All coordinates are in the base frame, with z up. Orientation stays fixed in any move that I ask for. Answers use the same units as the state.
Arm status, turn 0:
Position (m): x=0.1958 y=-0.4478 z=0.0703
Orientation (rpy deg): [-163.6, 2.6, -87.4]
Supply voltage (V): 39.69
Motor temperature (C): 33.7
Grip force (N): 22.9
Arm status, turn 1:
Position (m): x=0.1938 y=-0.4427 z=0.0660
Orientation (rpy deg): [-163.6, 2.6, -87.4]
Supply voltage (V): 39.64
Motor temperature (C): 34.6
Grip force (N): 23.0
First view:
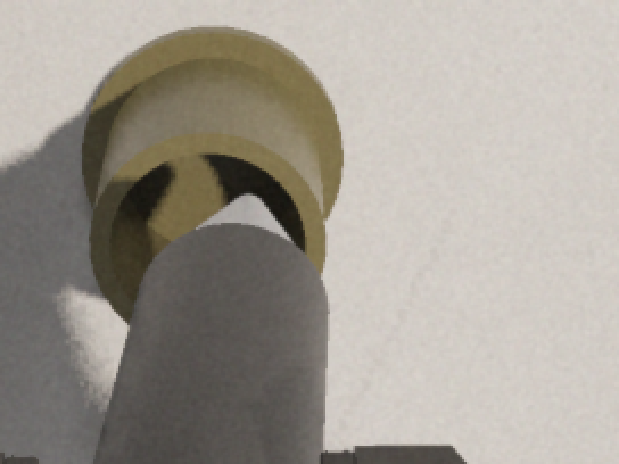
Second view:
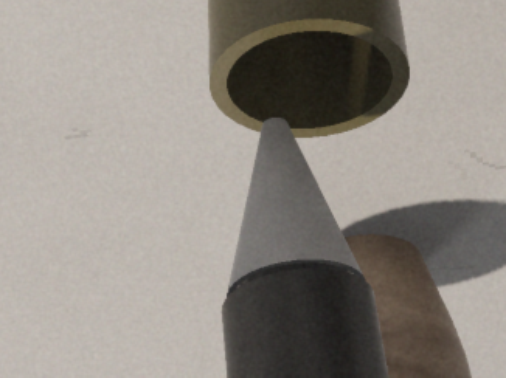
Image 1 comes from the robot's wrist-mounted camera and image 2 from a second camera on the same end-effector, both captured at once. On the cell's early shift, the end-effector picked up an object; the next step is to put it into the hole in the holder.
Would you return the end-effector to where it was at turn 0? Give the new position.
x=0.1958 y=-0.4478 z=0.0703

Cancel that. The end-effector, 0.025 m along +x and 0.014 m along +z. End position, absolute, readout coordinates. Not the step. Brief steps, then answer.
Now at x=0.1938 y=-0.4427 z=0.0660
Move by x=0.0250 y=0.0000 z=0.0140
x: 0.1938 + 0.0250 = 0.2188
y: -0.4427 + 0.0000 = -0.4427
z: 0.0660 + 0.0140 = 0.0800
So: x=0.2188 y=-0.4427 z=0.0800

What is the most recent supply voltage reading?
39.64 V
